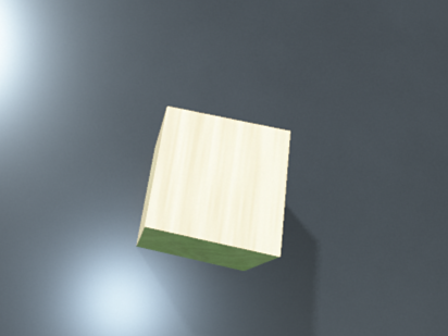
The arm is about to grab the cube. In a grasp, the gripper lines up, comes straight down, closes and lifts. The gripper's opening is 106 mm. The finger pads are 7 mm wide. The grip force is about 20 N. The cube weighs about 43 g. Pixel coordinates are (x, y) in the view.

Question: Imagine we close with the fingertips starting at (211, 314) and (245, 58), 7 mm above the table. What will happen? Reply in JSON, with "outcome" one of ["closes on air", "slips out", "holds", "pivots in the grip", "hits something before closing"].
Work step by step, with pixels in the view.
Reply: Way in: clear.
The fingers overlap it by 35 mm from their tips.
Width at the pads: 41 mm
Once gripped, the pads press on it head-on.
Weight: about 43 g
Center of mass: (207, 193), 10 mm horizontally from the middle of where it's gripped
The pads can hold that.
Answer: {"outcome": "holds"}
